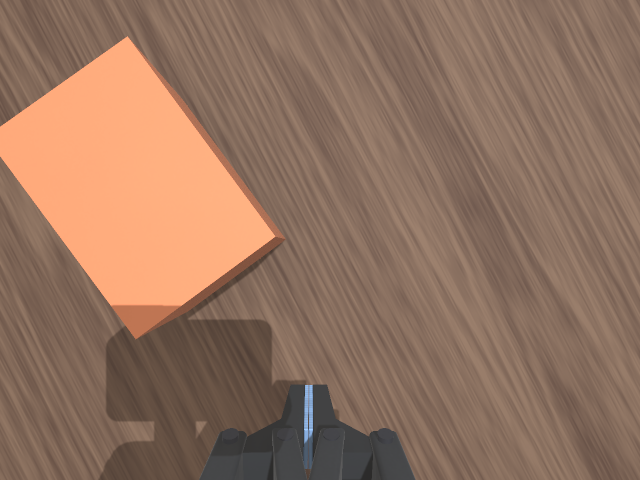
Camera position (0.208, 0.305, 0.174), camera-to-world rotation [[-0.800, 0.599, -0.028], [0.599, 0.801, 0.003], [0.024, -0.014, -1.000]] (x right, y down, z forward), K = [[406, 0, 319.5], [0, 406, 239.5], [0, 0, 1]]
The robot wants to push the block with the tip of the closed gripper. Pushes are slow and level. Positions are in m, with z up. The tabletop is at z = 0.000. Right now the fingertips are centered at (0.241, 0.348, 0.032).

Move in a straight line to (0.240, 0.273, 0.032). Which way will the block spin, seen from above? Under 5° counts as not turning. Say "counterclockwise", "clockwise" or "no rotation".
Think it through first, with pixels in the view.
The push goes from (308, 401) to (183, 227).
In the view, it goes mostly up.
The center of mass is at (163, 197). Projected to the push's height, it's at (157, 195).
The push's line passes through the center of mass.
Pushing up, through the center of mass, slides it with almost no turn.
Answer: no rotation
